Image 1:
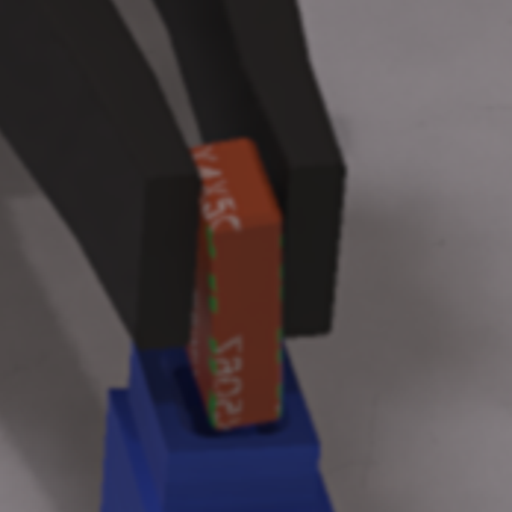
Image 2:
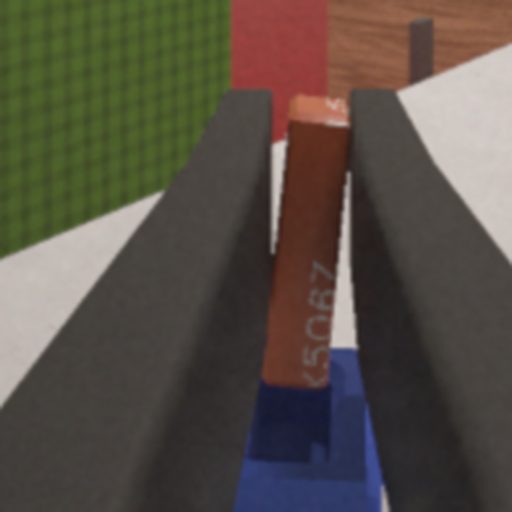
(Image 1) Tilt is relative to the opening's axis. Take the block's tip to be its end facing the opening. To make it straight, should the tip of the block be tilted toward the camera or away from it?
The tip should be tilted 10° toward the camera.

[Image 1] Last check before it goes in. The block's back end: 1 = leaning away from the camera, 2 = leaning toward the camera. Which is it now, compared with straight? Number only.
2

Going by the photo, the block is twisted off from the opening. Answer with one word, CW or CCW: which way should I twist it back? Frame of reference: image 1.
CW

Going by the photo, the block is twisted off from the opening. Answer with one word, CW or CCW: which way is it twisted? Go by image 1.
CCW

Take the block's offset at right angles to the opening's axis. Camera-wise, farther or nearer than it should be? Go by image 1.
Nearer

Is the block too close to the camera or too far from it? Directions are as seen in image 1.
Too close

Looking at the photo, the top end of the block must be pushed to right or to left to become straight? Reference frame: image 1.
right

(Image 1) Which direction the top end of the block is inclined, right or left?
It is inclined to the left.

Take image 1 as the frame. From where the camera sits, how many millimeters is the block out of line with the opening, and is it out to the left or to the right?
1.0 mm, to the right
